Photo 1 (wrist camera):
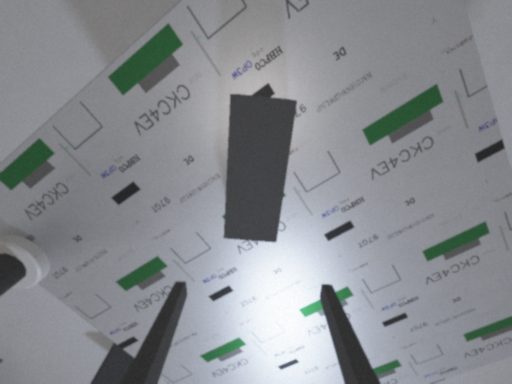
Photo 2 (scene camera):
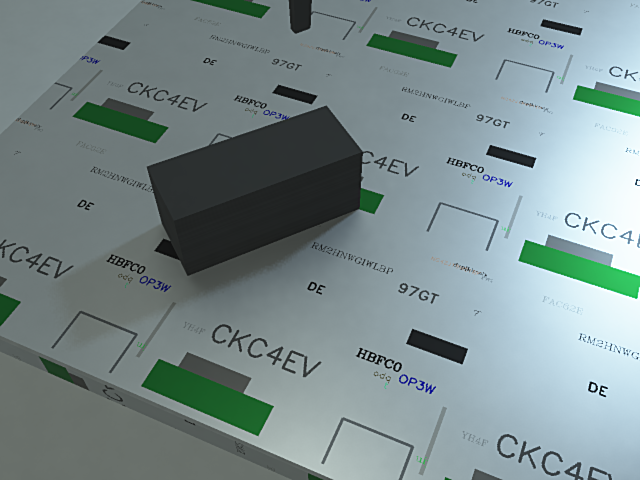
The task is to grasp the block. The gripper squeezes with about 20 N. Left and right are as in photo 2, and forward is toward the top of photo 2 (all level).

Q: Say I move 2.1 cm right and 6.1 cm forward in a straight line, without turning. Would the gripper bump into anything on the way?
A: No.
